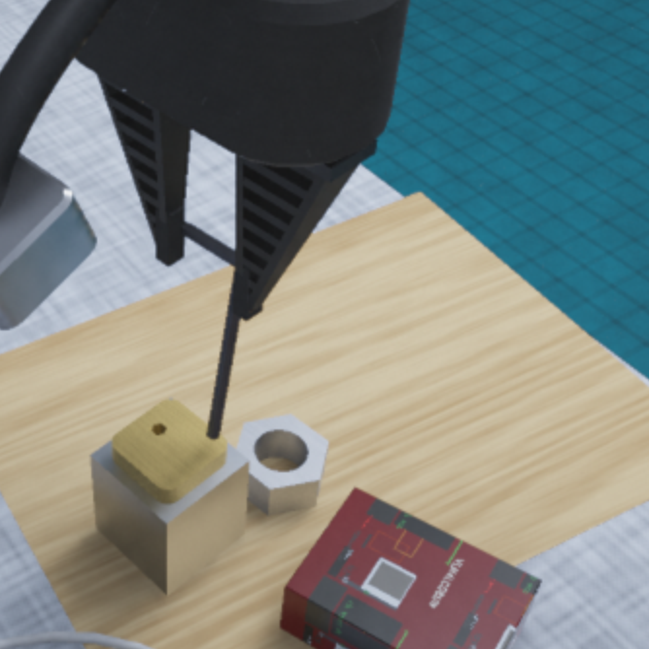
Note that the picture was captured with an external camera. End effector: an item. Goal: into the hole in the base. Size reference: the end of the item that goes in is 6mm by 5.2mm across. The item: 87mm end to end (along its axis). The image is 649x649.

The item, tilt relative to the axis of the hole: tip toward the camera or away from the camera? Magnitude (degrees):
toward, 9 deg

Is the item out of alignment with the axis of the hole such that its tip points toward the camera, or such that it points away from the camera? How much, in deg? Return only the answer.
toward, 9 deg

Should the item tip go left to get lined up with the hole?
yes

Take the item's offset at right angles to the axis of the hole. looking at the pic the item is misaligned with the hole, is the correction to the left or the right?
to the left

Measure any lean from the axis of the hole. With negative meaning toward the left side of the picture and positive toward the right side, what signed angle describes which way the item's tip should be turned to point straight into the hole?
+6°

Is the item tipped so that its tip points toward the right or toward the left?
Its tip points toward the left.

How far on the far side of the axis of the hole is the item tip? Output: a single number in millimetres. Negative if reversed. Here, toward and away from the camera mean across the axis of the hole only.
-9

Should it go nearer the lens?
No

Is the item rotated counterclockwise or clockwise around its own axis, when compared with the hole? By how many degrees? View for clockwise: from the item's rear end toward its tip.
Can't tell exactly from this view: probably between 20 deg clockwise and 20 deg counterclockwise. I'd look again from closer, or from another side.

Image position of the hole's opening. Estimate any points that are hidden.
[158, 428]

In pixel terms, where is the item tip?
[213, 436]

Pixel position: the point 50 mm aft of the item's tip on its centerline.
[229, 337]

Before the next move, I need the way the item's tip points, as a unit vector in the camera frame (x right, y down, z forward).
[-0.03, 0.81, 0.58]

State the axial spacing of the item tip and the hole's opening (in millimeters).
7 mm

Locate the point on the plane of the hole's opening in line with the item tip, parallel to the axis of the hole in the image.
[212, 446]
